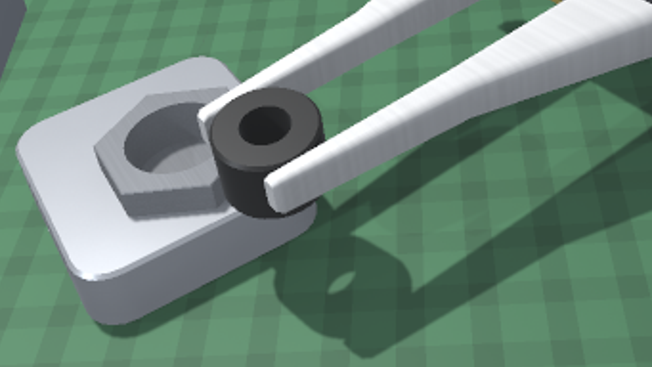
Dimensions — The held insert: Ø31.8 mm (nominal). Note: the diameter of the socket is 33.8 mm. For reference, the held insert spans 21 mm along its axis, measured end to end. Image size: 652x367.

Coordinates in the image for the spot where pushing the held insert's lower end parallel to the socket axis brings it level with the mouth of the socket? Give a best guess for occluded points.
(278, 184)

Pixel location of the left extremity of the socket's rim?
(123, 151)

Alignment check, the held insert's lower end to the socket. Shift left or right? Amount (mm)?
Left, 25.9 mm

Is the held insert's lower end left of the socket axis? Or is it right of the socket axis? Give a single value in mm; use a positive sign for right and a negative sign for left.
25.9

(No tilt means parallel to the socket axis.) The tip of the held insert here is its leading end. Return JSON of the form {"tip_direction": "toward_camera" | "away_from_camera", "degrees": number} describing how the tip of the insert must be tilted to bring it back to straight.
{"tip_direction": "toward_camera", "degrees": 7}

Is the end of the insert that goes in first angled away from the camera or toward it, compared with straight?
away

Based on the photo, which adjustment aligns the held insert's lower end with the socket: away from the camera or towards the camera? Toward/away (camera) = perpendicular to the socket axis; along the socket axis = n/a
Away

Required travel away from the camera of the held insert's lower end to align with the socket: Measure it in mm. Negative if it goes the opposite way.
34.3

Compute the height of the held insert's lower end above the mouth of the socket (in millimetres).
3.7 mm

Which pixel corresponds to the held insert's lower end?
(275, 175)

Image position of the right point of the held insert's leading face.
(328, 160)

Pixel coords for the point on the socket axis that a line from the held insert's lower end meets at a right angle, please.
(174, 127)

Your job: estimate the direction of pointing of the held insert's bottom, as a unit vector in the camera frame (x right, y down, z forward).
[0.11, 0.78, 0.62]

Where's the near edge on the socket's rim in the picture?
(183, 170)

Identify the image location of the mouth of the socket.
(176, 136)
